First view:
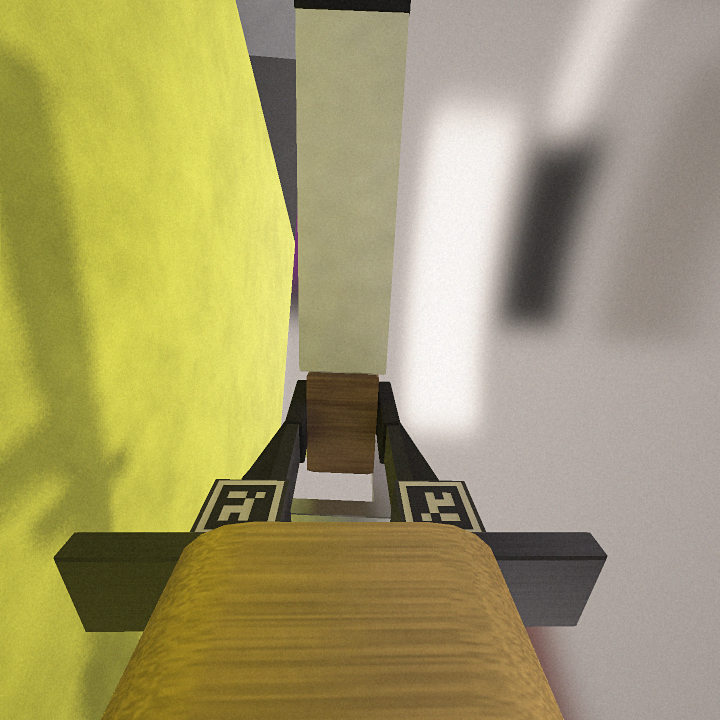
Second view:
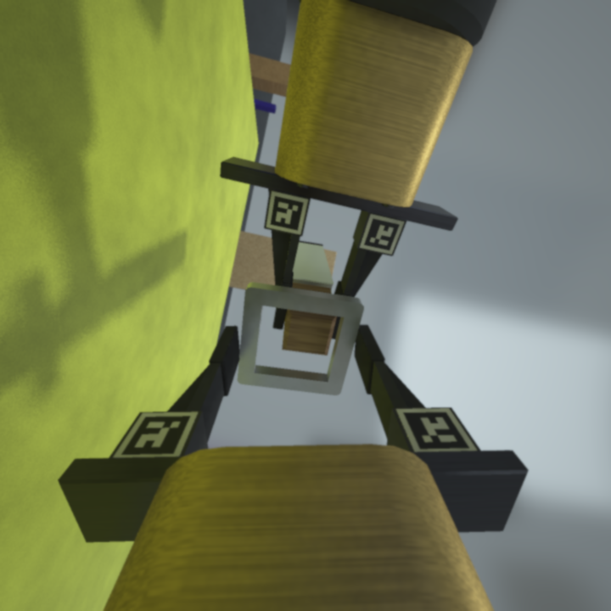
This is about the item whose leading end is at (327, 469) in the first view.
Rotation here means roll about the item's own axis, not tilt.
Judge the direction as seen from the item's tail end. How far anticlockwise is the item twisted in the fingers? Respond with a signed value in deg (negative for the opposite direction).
-9
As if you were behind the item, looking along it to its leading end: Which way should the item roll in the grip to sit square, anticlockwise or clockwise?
anticlockwise
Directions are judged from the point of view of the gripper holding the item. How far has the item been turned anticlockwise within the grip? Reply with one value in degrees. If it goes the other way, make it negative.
-9
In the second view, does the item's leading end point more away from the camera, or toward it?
away
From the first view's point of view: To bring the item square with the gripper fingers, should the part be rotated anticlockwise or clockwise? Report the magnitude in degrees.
9° clockwise
